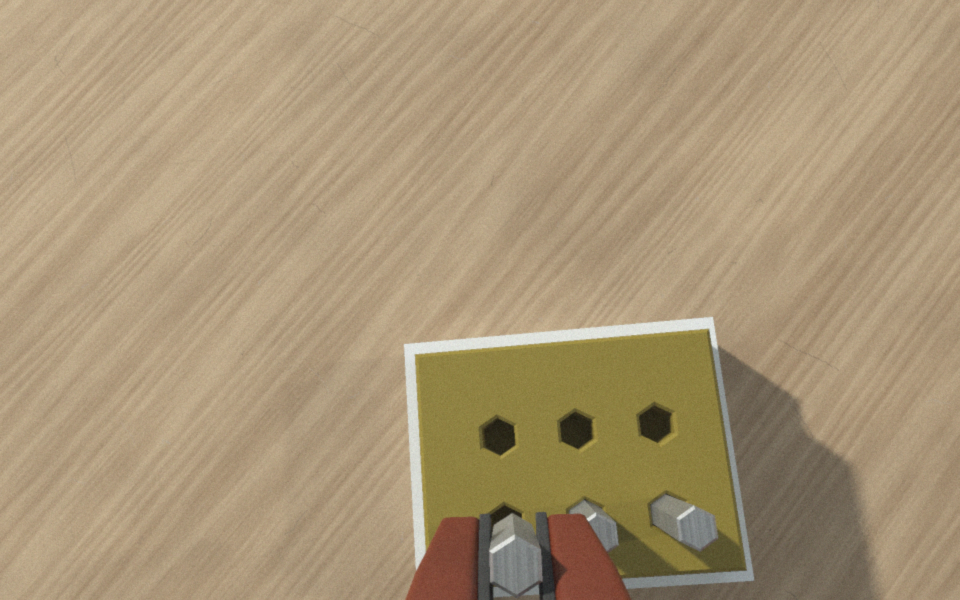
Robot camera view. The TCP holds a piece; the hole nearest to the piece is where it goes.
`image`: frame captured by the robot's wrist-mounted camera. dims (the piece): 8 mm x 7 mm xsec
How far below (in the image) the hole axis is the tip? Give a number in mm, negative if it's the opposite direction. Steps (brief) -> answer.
Tip at (513, 535), hole at (505, 525)
Gap along the axis ≈ 25.6 mm
Pushed straight in, it lands at (516, 519)
Its miss has a component of 5.8 px up in the image
Scale that way ≈ 4.71 px/mm
Offset = 5.8 / 4.71 = 1.2 mm
Final answer: -1.2
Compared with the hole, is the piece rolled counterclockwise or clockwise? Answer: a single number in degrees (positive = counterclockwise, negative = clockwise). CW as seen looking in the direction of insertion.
-3
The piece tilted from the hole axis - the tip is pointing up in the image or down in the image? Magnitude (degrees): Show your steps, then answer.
Tip at (513, 535)
30 mm back along its center line: (515, 561)
If it were straight, that would be at (507, 565)
The difference has a component of 4.5 px up in the image
At about 7.57 px/mm, that's 4.5 / 7.57 = 0.6 mm
Its rear end leans asin(0.6 / 30) = 1° that way, so its tip points down in the image
Final answer: Down, 1°
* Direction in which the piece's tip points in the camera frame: [0.04, 0.23, 0.97]
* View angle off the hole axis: 7°
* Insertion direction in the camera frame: [0.08, 0.21, 0.97]
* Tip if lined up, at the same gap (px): (500, 542)
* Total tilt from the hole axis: 2°
